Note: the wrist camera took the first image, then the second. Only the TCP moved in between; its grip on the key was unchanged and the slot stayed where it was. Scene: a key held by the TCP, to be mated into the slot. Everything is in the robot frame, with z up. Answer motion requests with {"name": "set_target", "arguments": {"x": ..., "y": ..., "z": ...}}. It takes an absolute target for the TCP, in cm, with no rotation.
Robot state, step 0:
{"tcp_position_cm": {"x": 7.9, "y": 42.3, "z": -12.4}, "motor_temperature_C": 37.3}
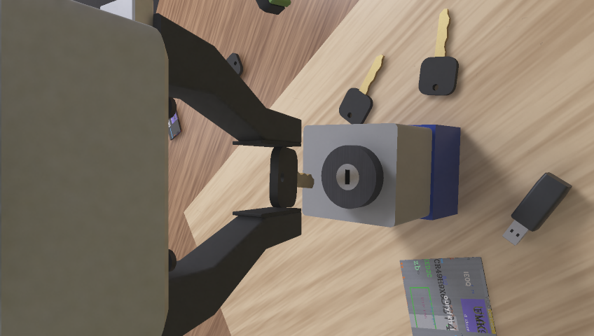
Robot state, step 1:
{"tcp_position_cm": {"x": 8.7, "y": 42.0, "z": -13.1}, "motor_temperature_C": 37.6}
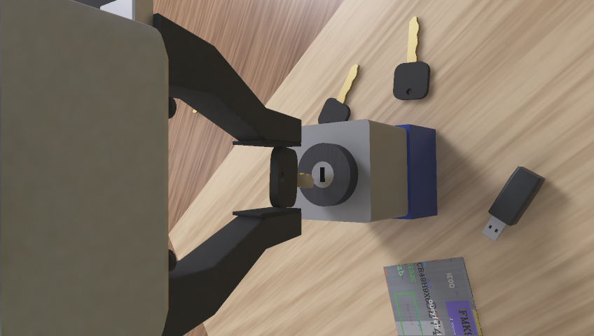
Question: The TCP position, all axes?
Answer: {"x": 8.7, "y": 42.0, "z": -13.1}
